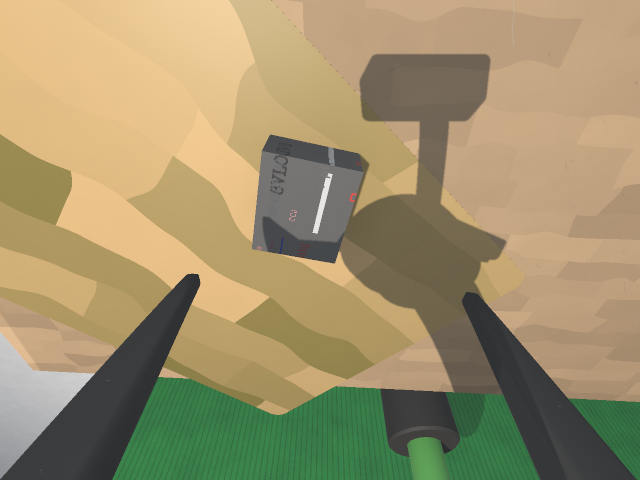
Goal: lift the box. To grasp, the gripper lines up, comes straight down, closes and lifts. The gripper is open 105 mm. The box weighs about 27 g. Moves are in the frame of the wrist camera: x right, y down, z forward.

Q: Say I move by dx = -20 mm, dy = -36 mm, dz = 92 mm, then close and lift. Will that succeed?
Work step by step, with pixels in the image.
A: Open fingertips: (222, 209) and (373, 220)
Their height above the table: 4 mm
Way in: clear.
The fingers overlap it by 25 mm from their tips.
Width at the pads: 56 mm
Once gripped, the pads press on it about 10° from head-on.
Weight: about 27 g
Center of mass: (304, 202), 16 mm horizontally from the middle of where it's gripped
The pads can hold that.
Answer: Yes

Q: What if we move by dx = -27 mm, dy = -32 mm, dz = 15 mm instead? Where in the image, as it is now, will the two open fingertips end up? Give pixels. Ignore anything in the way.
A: (152, 203) and (388, 220)

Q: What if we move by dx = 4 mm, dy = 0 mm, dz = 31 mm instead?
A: (233, 271) and (443, 285)
